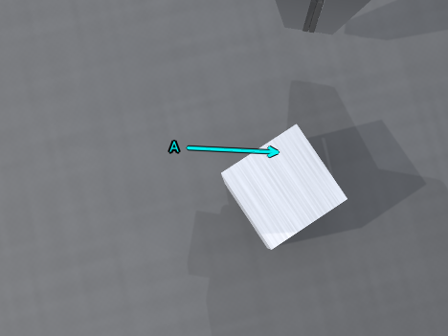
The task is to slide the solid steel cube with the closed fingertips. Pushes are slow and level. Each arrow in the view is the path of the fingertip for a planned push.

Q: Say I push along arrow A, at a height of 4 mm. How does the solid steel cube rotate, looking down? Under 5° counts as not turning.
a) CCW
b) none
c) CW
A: c
